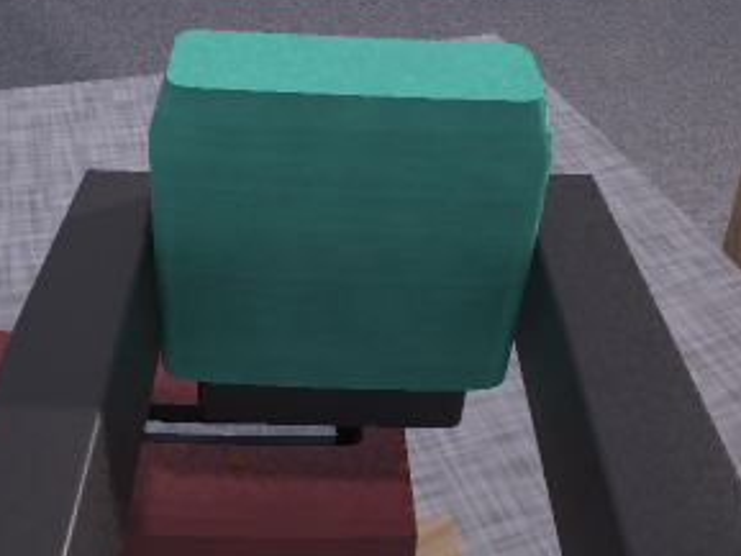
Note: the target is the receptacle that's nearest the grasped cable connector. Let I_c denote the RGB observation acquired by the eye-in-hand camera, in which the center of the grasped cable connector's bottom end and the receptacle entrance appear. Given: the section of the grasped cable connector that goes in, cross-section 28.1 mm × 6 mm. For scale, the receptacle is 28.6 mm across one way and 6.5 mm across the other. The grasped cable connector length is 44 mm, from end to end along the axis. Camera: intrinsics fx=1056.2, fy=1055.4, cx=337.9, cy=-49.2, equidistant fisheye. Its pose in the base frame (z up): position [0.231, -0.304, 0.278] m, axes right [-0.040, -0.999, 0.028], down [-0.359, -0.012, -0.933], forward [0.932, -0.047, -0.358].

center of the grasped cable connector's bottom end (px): [330, 406]
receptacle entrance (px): [240, 425]
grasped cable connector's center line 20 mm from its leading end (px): [340, 273]
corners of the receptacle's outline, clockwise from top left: [122, 402], [360, 406], [364, 445], [115, 440]
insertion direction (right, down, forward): [-0.03, 0.93, 0.36]
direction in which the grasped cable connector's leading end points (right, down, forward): [-0.05, 0.91, 0.42]
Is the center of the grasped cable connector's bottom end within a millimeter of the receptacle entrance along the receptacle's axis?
no
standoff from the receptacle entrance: 8.8 mm
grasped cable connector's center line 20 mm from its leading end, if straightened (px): [334, 264]
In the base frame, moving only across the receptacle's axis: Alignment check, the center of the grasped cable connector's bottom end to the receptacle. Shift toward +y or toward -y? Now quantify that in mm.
+y, 10.1 mm
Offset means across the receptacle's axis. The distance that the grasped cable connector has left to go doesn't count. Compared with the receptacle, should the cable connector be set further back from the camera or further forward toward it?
Further back
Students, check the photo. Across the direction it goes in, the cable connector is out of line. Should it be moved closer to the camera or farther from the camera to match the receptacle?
Farther
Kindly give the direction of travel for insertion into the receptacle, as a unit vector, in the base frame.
[0.00, 0.00, -1.00]
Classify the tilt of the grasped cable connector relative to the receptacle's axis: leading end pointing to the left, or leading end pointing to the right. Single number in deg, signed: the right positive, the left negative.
-1
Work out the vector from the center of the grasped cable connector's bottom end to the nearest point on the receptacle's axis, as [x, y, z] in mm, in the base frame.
[5.3, 10.1, 0.0]
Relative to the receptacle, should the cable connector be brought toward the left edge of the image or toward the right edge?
It should be brought toward the left edge.
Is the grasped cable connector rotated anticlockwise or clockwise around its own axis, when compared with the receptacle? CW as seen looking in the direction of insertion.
clockwise
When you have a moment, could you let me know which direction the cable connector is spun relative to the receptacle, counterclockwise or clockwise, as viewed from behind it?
Clockwise
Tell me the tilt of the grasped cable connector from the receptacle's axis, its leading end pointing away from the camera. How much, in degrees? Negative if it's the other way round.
4
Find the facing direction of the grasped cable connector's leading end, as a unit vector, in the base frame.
[0.07, 0.02, -1.00]
